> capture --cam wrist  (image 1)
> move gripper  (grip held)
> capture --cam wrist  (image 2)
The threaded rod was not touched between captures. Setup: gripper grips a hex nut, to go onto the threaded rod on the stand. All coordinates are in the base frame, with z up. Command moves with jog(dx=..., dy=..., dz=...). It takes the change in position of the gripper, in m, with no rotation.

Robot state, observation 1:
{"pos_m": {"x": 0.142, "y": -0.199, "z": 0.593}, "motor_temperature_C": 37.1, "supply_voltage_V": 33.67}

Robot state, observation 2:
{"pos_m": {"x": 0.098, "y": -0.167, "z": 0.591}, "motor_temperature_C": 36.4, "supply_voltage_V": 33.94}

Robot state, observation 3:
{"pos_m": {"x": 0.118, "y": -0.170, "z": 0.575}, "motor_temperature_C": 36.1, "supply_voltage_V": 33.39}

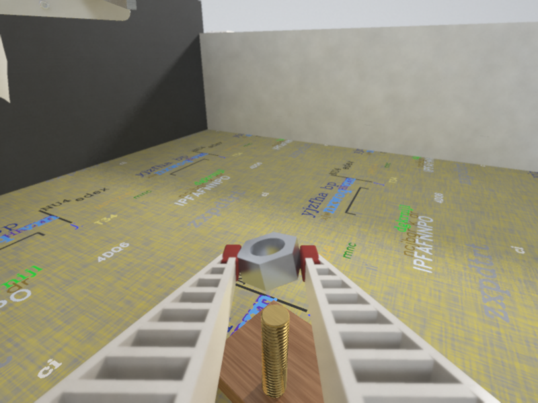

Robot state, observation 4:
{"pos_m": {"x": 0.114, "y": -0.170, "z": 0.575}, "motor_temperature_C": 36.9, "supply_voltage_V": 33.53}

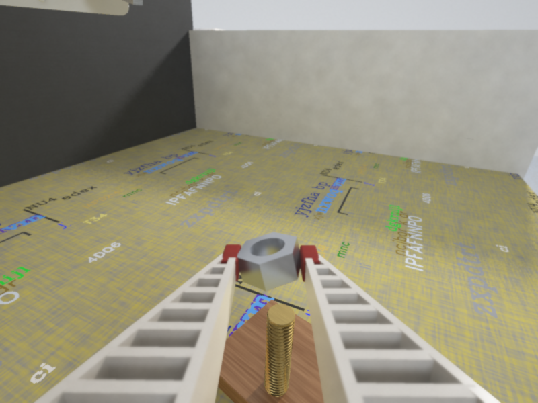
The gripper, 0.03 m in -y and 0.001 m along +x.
jog(dx=0.001, dy=-0.030, dz=0.000)

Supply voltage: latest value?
33.53 V
